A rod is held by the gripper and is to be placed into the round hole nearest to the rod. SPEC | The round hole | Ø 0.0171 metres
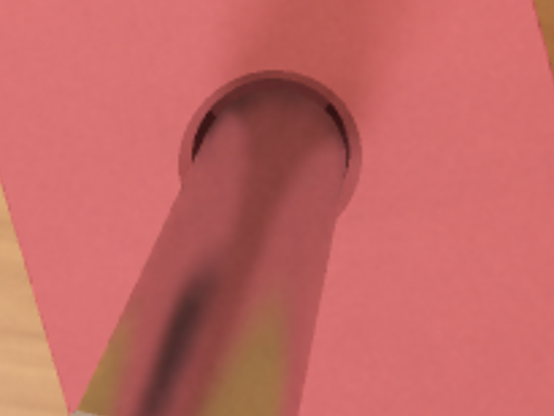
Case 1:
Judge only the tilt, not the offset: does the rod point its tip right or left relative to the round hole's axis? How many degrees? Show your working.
Tip at (273, 161)
30 mm back along its center line: (231, 290)
If it were straight, that would be at (275, 290)
The difference has a component of 44.5 px left
At about 11.57 px/mm, that's 44.5 / 11.57 = 3.8 mm
Its rear end leans asin(3.8 / 30) = 7° that way, so its tip points right
So: Right, 7°

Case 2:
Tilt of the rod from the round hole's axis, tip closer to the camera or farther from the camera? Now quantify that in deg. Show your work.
Tip at (273, 161)
30 mm back along its center line: (231, 290)
If it were straight, that would be at (275, 290)
The difference has a component of 2.6 px closer to the camera
At about 11.25 px/mm, that's 2.6 / 11.25 = 0.2 mm
Its rear end leans asin(0.2 / 30) = 0° that way
So: 0°

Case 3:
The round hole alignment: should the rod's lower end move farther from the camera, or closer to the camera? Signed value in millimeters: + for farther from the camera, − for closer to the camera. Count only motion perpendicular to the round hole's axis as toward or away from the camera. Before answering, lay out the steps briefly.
Tip at (273, 161), round hole at (271, 160)
Gap along the axis ≈ 1.2 mm
Pushed straight in, it lands at (273, 157)
Its miss has a component of 2.6 px closer to the camera
Scale that way ≈ 9.13 px/mm
Offset = 2.6 / 9.13 = 0.3 mm
So: 0.3
